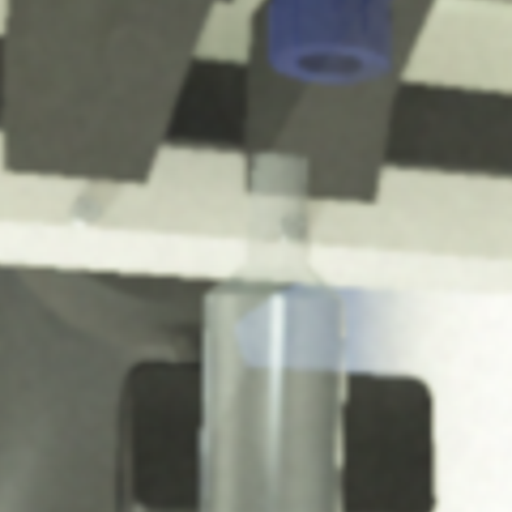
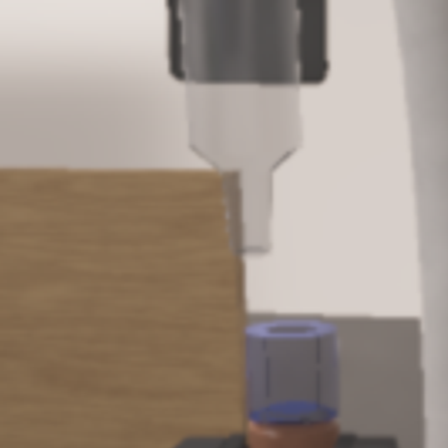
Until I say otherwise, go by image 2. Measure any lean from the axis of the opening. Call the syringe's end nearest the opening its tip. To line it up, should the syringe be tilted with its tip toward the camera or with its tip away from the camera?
Tilt it 8° with its tip toward the camera.
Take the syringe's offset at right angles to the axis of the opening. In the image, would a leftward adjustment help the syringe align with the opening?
No
